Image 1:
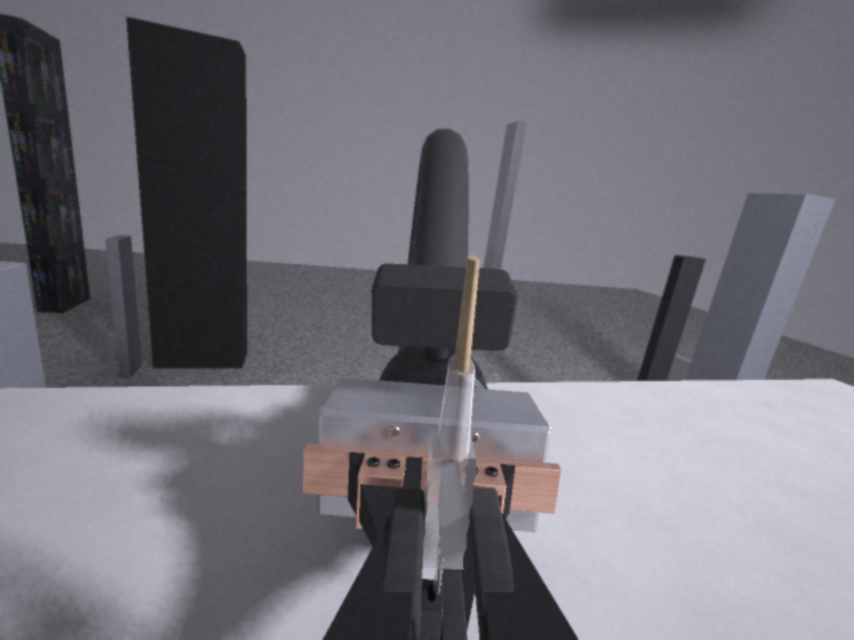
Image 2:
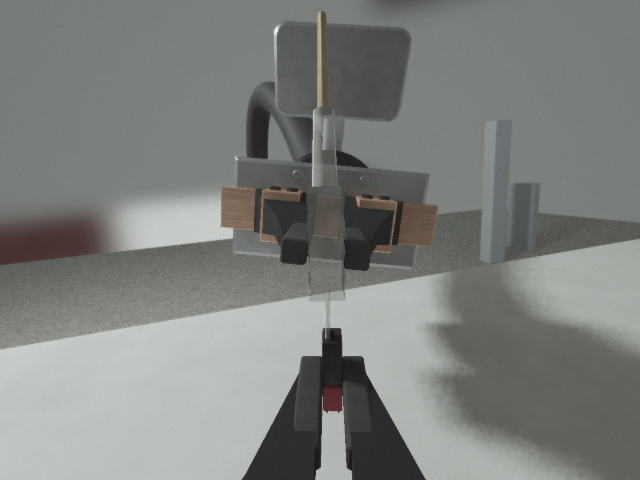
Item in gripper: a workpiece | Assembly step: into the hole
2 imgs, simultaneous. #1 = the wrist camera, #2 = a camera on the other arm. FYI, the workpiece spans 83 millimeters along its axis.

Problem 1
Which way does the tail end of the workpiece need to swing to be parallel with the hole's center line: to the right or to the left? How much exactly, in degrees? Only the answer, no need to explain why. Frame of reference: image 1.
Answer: left, 0.3 deg
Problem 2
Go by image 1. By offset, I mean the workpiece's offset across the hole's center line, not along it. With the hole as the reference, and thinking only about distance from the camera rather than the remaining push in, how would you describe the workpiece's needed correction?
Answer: Closer to the camera
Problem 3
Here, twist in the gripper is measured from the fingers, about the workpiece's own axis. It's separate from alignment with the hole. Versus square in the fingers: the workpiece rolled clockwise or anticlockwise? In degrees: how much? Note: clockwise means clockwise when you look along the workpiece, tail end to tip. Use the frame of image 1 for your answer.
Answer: anticlockwise, 2.1 deg
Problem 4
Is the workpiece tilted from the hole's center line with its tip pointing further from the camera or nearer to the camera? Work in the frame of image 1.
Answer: further
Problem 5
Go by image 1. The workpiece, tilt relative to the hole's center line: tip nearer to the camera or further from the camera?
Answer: further
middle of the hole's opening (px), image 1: (431, 593)
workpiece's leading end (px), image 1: (436, 587)
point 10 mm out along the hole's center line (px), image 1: (434, 561)
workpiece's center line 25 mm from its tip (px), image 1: (445, 508)
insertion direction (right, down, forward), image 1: [-0.07, 0.96, 0.28]
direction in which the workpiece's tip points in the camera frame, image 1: [-0.07, 0.94, 0.32]
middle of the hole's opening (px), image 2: (331, 334)
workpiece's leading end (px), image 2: (327, 336)
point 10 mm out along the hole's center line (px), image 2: (331, 302)
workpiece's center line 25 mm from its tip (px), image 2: (325, 251)
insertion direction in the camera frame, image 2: [0.02, 0.98, 0.21]
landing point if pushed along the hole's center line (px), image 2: (327, 336)
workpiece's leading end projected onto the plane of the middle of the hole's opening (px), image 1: (436, 588)
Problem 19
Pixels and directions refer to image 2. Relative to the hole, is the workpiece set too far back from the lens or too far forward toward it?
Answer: Too far forward toward the lens, 1 mm.
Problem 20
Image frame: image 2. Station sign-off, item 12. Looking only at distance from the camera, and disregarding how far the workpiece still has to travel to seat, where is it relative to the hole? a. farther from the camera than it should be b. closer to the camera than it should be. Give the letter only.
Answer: b
